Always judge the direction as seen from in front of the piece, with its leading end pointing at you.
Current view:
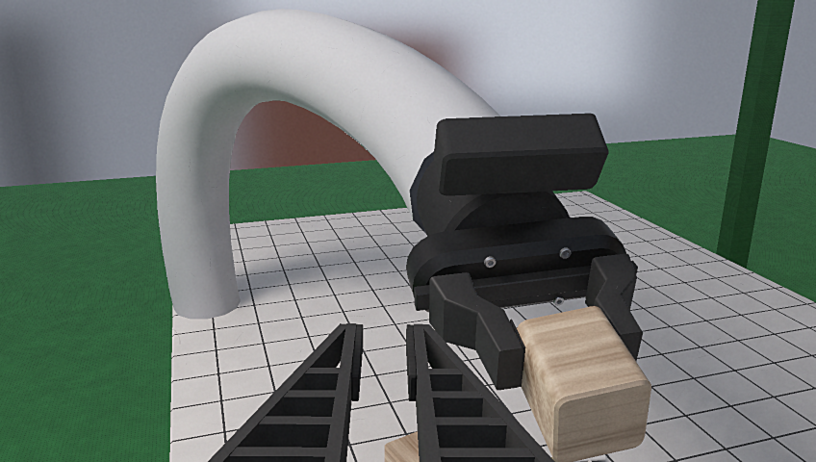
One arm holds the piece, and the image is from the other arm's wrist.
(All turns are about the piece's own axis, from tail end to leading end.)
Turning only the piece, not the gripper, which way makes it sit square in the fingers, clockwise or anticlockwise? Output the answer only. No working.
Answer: Clockwise
